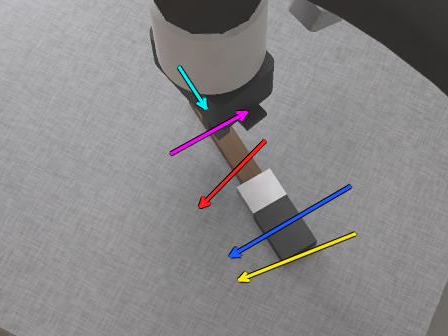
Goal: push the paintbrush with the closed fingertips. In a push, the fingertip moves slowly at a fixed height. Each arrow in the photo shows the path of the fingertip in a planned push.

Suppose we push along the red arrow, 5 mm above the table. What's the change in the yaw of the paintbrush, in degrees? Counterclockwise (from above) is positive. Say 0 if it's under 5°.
45
